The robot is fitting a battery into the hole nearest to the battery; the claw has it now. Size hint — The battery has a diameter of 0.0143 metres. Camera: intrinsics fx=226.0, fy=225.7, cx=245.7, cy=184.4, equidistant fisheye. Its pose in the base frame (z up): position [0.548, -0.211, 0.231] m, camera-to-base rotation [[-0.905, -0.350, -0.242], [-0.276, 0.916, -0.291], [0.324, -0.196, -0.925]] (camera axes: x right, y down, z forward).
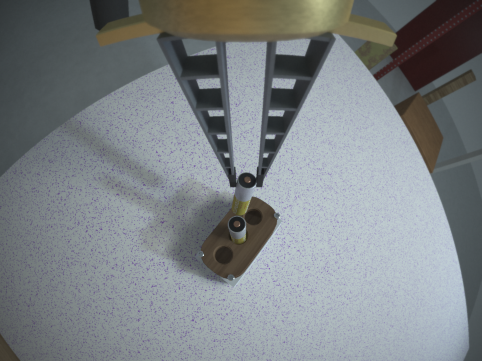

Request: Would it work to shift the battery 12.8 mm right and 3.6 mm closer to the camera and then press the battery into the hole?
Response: No. Tilt the battery's back end 8 deg left and 4 deg closer to the camera, pivoting on its tip. Then make that move, and guide it straight in.

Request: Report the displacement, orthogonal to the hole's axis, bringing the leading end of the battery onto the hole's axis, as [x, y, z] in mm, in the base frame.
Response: [-12.3, -0.1, 5.0]

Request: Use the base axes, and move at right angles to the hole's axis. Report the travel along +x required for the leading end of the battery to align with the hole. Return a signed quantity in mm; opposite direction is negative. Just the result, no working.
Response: -12.3

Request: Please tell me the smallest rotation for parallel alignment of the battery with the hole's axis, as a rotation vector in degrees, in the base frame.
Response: [-5, 7, 3]

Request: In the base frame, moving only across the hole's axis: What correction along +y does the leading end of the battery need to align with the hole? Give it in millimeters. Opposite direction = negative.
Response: -0.1

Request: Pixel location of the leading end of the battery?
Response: [239, 208]

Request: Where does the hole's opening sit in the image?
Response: [252, 216]

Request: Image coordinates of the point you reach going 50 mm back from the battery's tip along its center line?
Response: [247, 180]

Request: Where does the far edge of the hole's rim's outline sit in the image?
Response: [252, 208]

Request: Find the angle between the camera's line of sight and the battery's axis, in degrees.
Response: 25 deg

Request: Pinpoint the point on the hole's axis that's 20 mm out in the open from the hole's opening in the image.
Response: [253, 209]

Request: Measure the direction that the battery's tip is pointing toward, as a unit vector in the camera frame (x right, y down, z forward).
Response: [-0.14, 0.50, 0.86]

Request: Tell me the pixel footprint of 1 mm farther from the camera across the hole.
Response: 1.0

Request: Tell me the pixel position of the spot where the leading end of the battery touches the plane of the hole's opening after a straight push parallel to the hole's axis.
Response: [239, 212]
